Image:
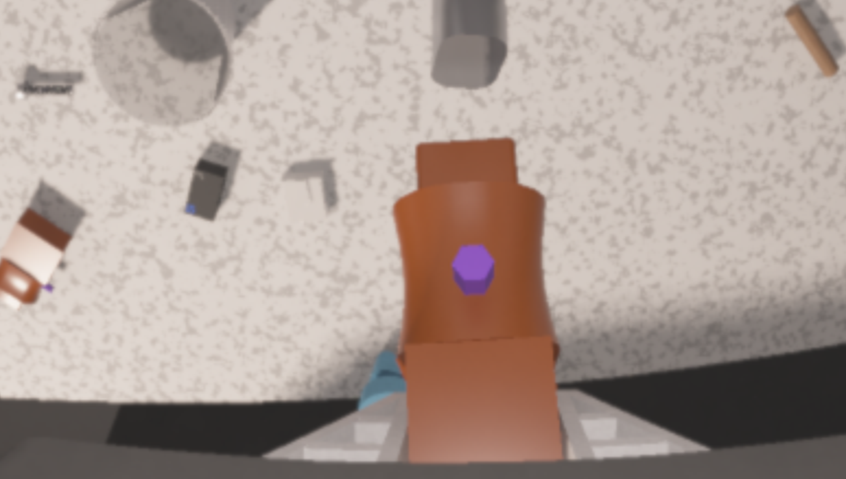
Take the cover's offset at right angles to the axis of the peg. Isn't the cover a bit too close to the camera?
No

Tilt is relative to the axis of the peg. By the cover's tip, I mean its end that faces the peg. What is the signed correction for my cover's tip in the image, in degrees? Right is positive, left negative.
3°

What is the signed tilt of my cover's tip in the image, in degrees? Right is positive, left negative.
-3°

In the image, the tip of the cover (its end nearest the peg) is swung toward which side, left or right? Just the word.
left

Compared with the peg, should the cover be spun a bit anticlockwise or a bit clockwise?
clockwise

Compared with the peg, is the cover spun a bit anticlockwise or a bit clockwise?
anticlockwise

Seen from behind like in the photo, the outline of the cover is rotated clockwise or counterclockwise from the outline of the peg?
counterclockwise

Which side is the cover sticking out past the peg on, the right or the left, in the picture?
left

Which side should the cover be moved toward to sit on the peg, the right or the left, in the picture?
right
